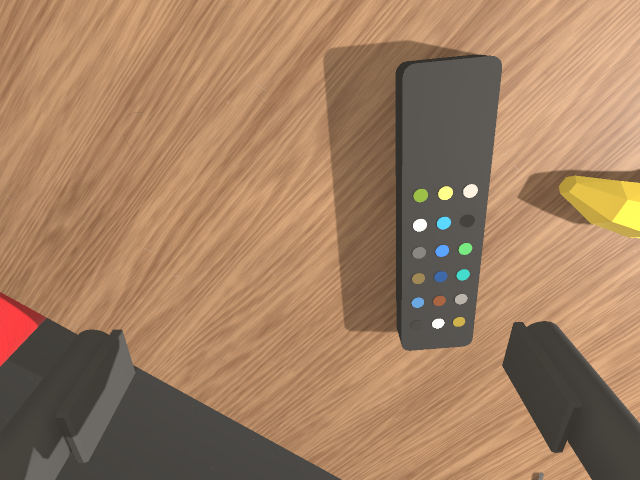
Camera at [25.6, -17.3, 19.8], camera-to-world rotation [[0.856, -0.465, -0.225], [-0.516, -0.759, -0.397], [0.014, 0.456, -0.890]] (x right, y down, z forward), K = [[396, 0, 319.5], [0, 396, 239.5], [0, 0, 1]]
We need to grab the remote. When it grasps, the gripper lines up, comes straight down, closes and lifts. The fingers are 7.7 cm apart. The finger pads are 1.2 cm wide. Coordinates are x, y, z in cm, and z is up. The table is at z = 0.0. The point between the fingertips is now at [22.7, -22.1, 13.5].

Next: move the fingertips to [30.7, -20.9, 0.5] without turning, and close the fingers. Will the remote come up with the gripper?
No

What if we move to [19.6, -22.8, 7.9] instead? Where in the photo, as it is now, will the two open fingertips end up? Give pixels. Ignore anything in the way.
[142, 284] and [359, 280]

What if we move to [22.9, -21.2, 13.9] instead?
[96, 327] and [510, 319]

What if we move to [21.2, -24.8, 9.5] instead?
[204, 334] and [437, 330]

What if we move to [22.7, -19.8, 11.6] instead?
[92, 221] and [434, 215]

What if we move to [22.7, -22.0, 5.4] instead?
[213, 198] and [413, 195]

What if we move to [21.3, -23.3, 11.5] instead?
[153, 346] and [438, 341]

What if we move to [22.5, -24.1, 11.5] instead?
[206, 346] and [491, 340]
